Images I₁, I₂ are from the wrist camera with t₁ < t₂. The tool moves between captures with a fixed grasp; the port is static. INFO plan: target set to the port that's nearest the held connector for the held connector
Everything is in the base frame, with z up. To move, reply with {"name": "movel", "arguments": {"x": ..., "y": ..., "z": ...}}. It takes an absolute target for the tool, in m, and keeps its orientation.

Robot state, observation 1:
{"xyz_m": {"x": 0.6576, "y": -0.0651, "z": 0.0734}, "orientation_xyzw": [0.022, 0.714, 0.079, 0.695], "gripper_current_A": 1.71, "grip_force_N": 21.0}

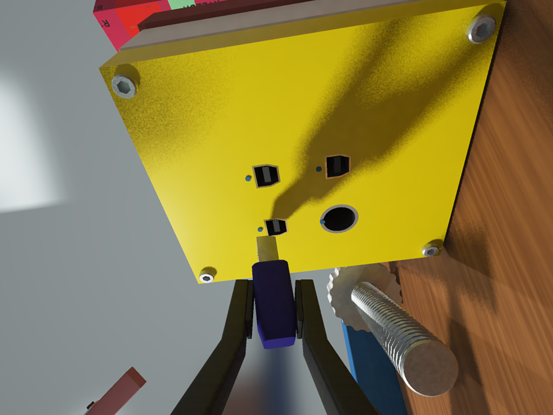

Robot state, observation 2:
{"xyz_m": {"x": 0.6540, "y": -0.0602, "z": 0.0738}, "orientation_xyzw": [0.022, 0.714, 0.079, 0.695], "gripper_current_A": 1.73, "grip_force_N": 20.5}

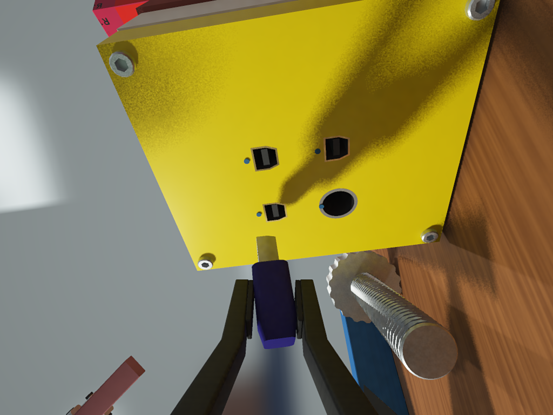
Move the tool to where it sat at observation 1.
{"name": "movel", "arguments": {"x": 0.6576, "y": -0.0651, "z": 0.0734}}

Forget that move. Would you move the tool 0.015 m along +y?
{"name": "movel", "arguments": {"x": 0.6540, "y": -0.0452, "z": 0.0738}}
